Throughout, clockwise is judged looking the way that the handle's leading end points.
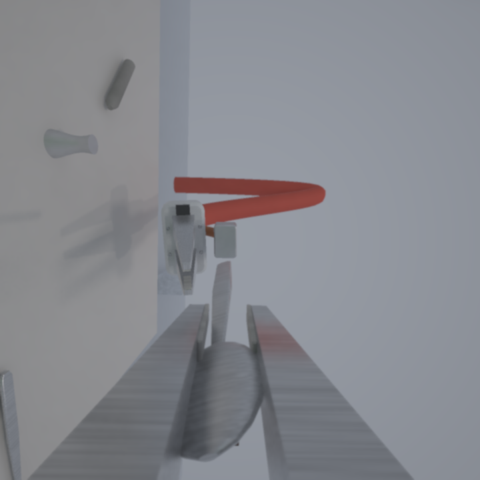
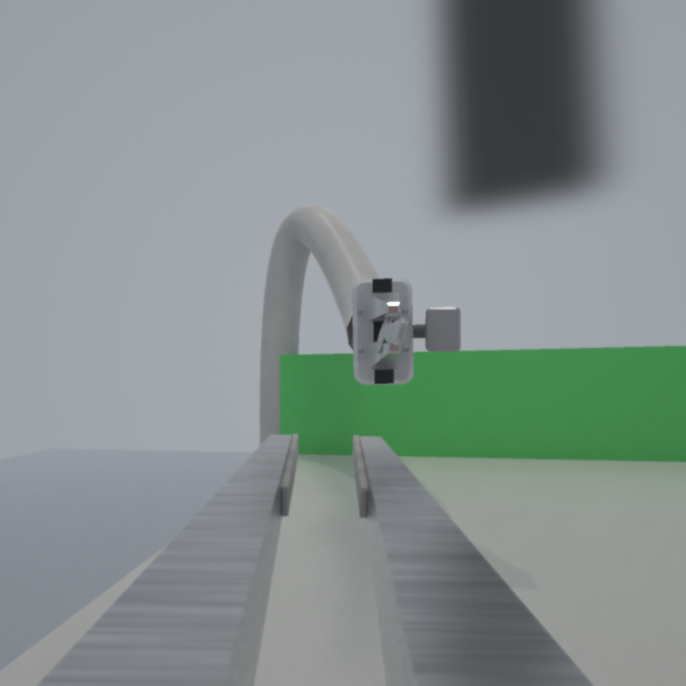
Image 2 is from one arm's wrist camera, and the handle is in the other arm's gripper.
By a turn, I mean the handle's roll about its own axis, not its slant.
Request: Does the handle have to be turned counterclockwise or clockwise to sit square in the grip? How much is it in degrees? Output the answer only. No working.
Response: Clockwise, 19°

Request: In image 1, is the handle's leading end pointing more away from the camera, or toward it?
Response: Away
